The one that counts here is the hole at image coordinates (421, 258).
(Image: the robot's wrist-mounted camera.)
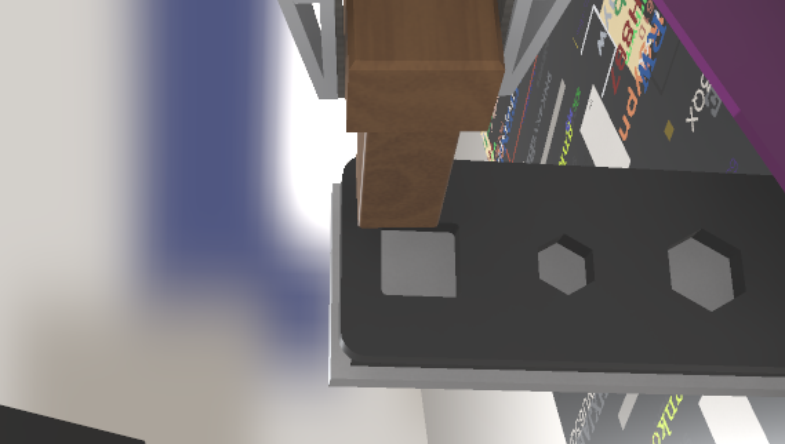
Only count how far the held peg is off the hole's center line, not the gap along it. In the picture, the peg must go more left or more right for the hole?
More right
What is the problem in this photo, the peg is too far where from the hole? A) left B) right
A
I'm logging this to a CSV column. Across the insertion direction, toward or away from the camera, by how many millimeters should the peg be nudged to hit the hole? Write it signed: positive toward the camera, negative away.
10
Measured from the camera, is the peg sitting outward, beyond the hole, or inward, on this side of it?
Outward
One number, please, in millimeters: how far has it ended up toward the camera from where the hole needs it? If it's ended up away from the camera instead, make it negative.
-10 mm
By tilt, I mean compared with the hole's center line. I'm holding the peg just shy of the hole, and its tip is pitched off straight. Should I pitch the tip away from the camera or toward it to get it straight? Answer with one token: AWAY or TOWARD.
AWAY
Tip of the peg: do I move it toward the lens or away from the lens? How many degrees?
Away from the lens, 3°
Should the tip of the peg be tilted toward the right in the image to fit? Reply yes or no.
no
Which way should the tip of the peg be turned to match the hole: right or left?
Left
